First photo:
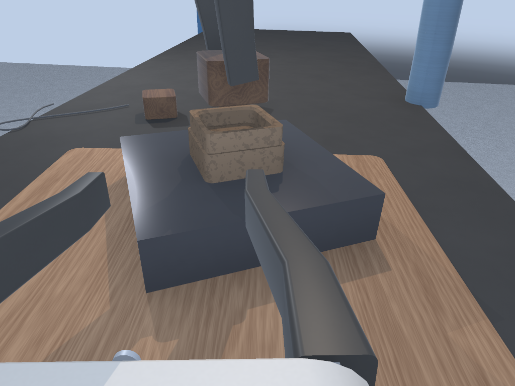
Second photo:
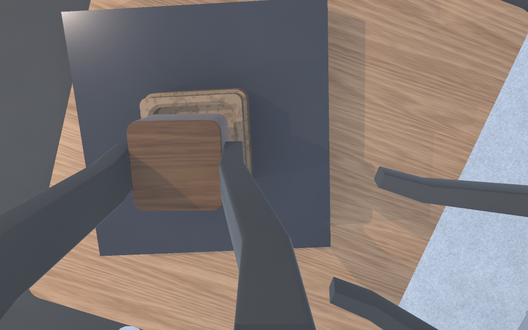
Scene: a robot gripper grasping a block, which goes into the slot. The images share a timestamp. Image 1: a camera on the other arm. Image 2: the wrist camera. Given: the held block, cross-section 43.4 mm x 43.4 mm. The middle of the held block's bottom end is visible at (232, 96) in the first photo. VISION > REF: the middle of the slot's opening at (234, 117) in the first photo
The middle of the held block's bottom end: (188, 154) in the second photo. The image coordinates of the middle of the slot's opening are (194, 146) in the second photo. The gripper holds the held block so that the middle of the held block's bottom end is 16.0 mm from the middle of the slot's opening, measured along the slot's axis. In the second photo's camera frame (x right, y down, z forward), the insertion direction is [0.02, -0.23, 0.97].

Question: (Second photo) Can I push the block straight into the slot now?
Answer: Not yet. Roll the block 2.0° counterclockwise, as seen from its back end. Then push it straight in.
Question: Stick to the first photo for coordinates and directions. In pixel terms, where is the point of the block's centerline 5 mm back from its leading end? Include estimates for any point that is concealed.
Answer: (232, 89)
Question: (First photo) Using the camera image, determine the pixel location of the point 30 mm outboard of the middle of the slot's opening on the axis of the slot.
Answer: (233, 77)
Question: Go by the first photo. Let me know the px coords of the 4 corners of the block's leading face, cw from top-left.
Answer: (198, 91), (251, 87), (269, 102), (210, 107)
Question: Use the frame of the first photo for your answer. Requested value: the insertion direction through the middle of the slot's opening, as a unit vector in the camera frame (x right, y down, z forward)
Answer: [-0.02, 0.87, 0.49]
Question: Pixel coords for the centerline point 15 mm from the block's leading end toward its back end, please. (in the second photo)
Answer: (182, 160)
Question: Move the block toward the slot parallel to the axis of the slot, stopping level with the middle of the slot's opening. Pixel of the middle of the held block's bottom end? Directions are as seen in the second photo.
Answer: (194, 148)
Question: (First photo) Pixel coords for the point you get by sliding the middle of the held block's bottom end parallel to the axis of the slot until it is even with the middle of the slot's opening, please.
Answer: (232, 117)
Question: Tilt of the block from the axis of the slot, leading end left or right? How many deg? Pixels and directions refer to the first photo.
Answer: 0.3° right
